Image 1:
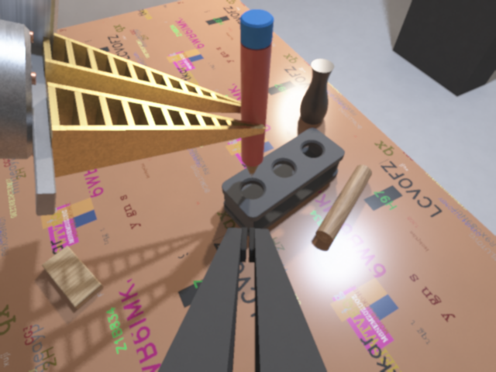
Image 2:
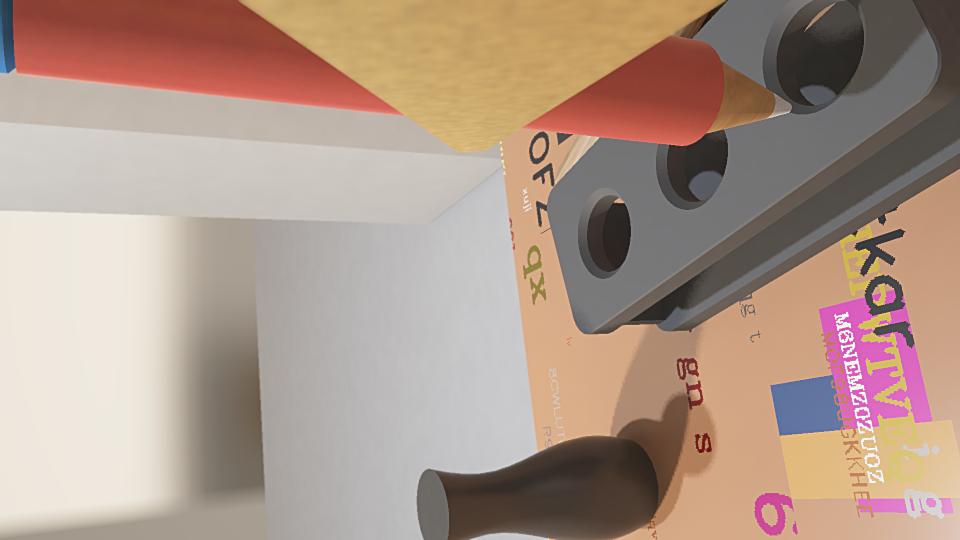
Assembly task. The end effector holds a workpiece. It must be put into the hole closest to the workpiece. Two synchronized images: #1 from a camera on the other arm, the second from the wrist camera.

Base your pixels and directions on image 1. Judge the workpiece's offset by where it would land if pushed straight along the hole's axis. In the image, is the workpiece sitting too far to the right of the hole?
No

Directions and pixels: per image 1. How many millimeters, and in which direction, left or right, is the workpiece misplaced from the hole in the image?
1 mm, left

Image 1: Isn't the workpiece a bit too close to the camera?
No

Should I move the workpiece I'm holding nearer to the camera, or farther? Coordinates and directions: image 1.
I should move it nearer.
